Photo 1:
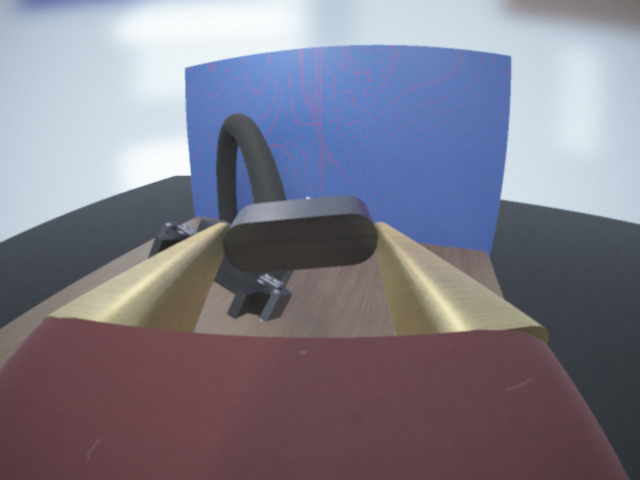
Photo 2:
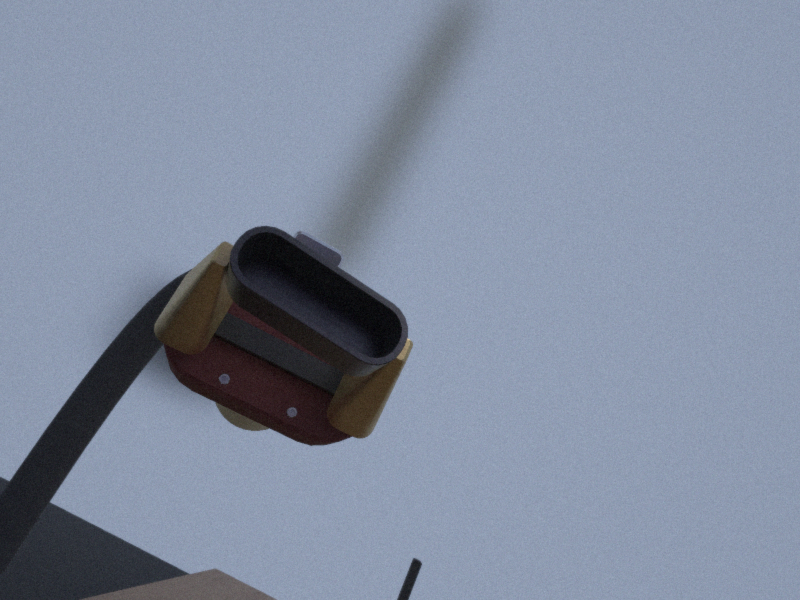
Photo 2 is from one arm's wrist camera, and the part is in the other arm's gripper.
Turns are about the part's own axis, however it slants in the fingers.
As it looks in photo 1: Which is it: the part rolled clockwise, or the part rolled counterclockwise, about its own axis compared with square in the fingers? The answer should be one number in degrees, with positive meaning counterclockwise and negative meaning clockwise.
5

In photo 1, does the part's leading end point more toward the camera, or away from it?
Away

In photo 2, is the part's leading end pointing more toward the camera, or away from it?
Toward
